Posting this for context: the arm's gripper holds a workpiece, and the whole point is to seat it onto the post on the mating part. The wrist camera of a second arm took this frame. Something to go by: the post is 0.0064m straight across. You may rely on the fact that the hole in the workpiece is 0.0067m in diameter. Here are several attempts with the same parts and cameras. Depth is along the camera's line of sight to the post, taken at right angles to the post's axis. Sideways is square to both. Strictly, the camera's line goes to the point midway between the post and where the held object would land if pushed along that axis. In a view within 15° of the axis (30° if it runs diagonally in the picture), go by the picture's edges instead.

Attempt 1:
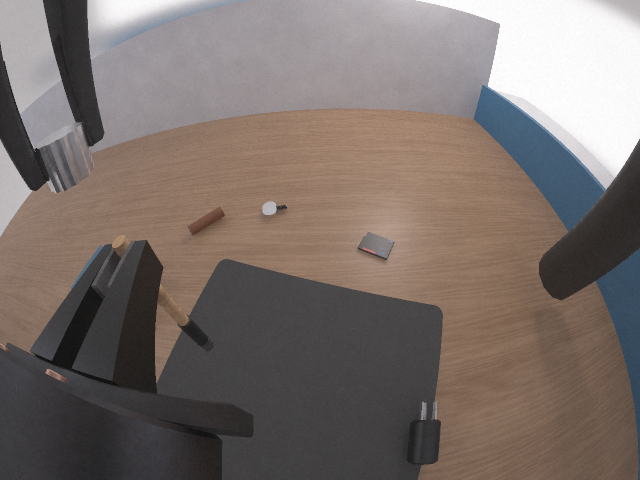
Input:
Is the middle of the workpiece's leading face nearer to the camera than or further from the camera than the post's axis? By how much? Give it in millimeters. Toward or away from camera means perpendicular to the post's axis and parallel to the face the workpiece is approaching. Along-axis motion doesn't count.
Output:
3 mm nearer
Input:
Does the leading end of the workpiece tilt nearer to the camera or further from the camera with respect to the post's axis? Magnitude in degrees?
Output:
6° further
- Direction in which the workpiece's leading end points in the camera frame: [-0.11, 0.72, 0.69]

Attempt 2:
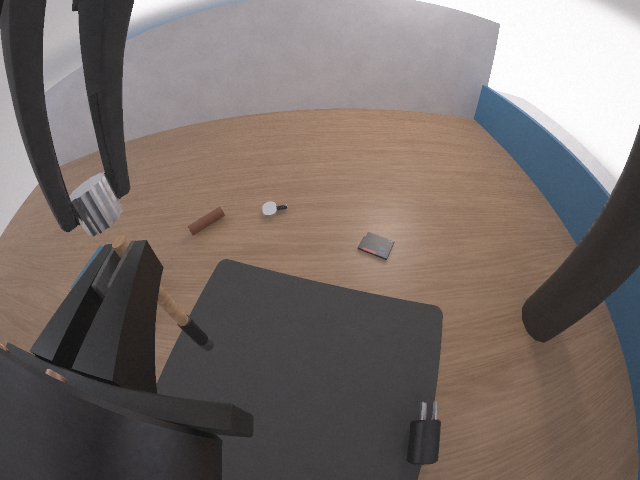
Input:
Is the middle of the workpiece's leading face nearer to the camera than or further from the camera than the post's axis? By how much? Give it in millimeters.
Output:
0 mm
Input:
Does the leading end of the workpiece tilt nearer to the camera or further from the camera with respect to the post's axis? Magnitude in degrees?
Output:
3° nearer
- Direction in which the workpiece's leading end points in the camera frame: [0.08, 0.72, 0.69]
